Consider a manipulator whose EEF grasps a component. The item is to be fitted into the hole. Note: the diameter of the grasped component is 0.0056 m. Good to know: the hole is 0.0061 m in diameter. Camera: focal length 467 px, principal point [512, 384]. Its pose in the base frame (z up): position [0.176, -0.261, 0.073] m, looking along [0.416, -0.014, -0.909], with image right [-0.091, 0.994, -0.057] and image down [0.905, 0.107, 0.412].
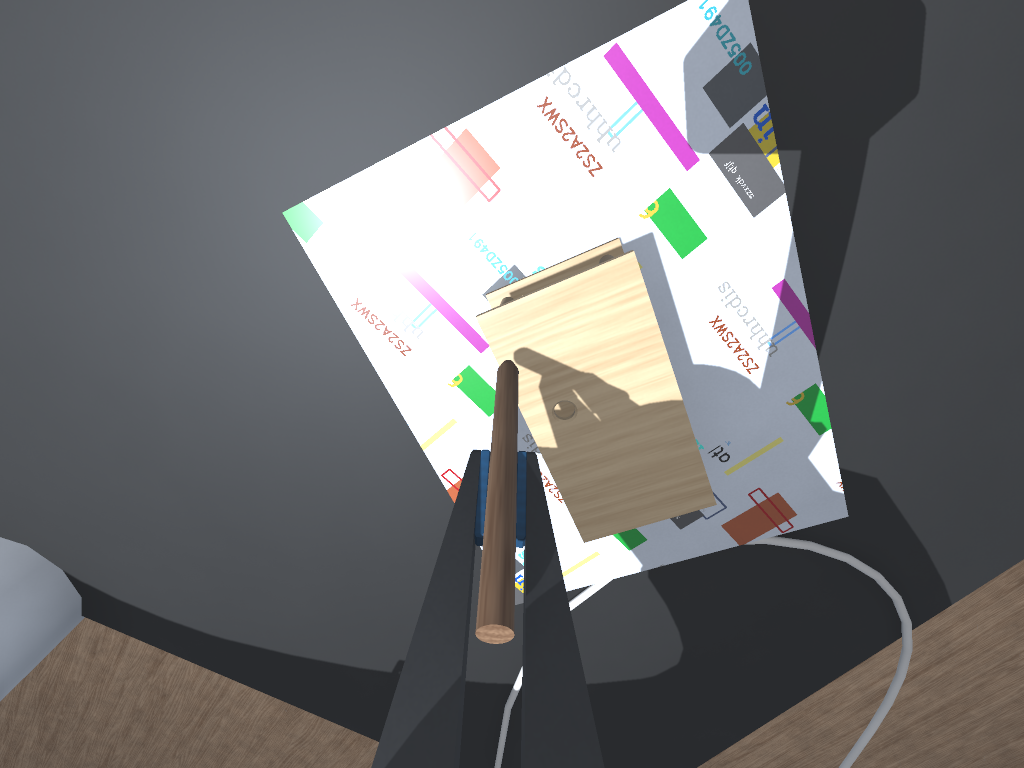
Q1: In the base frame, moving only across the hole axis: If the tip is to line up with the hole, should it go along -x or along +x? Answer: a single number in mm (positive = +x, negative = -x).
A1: 15.7
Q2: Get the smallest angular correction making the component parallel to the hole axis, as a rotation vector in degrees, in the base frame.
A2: [3, -11, 0]
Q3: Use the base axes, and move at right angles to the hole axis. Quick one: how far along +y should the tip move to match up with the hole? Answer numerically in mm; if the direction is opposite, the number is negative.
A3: 17.4
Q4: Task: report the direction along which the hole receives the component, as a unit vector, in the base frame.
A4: [0.00, 0.00, -1.00]
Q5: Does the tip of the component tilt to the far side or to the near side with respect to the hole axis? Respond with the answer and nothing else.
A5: near side
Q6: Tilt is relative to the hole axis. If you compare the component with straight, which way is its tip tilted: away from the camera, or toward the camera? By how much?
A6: Toward the camera, 12 degrees
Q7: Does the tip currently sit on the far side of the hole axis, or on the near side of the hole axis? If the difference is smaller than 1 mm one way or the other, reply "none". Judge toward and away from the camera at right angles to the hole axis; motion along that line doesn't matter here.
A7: near side
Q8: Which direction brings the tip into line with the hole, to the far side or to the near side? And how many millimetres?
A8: 17.4 mm to the far side
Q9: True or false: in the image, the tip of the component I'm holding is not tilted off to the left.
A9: False
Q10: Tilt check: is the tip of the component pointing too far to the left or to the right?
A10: left
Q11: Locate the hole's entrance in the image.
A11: [564, 411]
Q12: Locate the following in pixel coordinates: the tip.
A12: [508, 364]
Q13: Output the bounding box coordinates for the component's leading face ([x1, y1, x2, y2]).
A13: [502, 359, 514, 369]
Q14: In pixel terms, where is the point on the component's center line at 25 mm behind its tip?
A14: [505, 427]
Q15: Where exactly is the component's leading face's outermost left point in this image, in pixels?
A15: [502, 364]
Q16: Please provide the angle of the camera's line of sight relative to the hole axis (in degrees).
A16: 28
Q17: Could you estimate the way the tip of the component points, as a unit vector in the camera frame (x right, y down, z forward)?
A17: [0.02, -0.59, 0.81]
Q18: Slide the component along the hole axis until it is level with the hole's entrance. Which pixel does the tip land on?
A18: [510, 355]
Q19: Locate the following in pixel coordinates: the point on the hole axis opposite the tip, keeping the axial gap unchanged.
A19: [565, 423]
